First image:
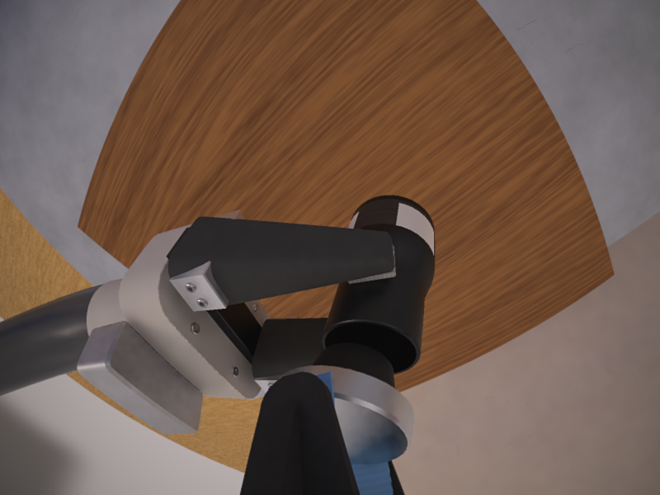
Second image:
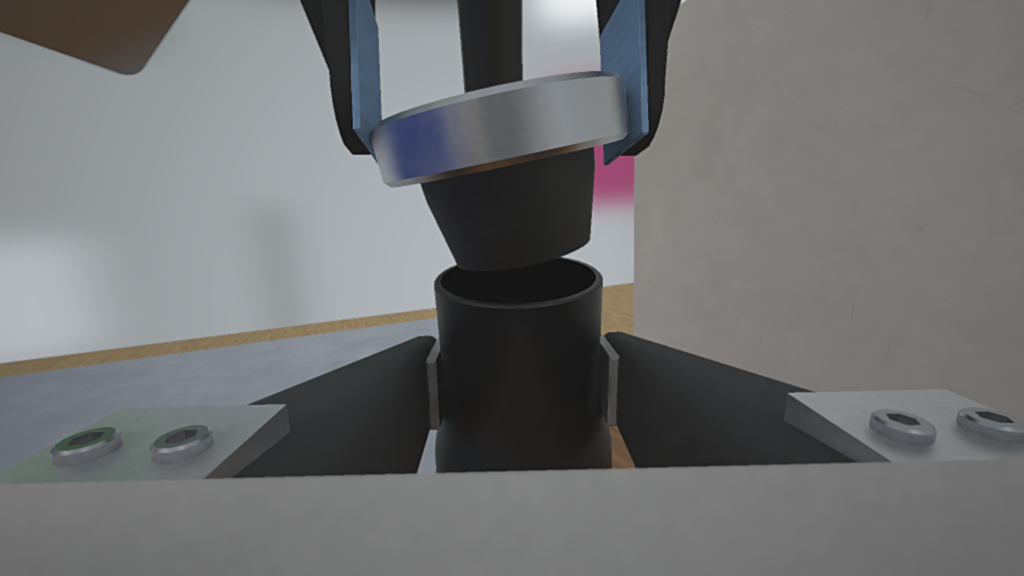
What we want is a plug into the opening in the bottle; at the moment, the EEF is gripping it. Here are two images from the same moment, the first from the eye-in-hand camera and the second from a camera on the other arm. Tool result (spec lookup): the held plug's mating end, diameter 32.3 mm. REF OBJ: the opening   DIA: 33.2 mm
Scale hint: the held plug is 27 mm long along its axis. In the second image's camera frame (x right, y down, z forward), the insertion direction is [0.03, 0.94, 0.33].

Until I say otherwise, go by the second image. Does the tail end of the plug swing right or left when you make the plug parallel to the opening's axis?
right
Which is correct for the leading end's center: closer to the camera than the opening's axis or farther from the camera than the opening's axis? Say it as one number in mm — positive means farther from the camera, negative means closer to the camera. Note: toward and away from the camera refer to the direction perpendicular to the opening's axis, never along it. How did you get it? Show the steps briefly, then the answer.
The second image: leading end at (522, 248), opening at (518, 275)
The first image: leading end at (355, 369), opening at (369, 351)
Let g be the gap along the axis, d the offset away from the second image's camera, and s the offset to the right in the second image
s ≈ 1.1 mm
In the second image it looks 5.3 mm out along the axis: 0.95 g + 0.3 d = 5.3
In the first image it looks -3.7 mm across the axis (right is positive): 0.96 d + 0.28 s = -3.7
Solving: g = 6.9 mm, d = -4.2 mm
Answer: -4.2
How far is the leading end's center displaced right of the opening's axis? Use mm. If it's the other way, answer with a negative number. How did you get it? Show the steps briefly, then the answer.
Leading end at (522, 248), opening at (518, 275)
Gap along the axis ≈ 7.0 mm
Pushed straight in, it lands at (523, 281)
Its miss has a component of 5.4 px right
Scale that way ≈ 4.73 px/mm
Offset = 5.4 / 4.73 = 1.1 mm
Answer: 1.1
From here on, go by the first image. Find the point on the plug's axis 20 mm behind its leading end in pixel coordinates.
(340, 416)
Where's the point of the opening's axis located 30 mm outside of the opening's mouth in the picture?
(352, 429)
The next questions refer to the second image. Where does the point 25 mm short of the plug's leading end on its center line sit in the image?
(496, 116)
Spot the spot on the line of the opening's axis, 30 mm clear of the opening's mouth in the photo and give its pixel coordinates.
(513, 126)
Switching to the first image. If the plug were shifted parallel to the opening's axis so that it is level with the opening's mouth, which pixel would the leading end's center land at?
(359, 353)
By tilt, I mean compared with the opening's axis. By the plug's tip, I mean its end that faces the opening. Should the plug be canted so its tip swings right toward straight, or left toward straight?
Left
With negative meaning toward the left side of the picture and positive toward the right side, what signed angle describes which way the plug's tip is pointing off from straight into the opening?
+2°
